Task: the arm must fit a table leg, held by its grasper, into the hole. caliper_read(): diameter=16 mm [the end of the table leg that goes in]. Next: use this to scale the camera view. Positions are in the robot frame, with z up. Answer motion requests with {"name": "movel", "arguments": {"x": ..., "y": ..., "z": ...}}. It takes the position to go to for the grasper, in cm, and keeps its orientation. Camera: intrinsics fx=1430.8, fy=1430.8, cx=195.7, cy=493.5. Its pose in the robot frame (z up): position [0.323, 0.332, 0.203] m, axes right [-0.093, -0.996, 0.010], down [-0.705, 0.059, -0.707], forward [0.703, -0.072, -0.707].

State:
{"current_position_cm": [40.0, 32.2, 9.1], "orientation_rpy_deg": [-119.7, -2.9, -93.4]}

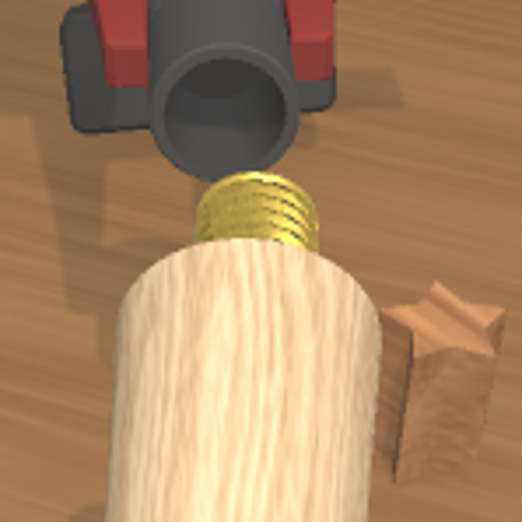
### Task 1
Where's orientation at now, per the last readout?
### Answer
[-119.7, -2.9, -93.4]
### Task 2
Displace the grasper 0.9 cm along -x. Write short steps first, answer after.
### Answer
Now at [40.0, 32.2, 9.1]
Move by [-0.9, 0.0, 0.0]
x: 40.0 - 0.9 = 39.1
y: 32.2 + 0.0 = 32.2
z: 9.1 + 0.0 = 9.1
=> {"name": "movel", "arguments": {"x": 39.1, "y": 32.2, "z": 9.1}}
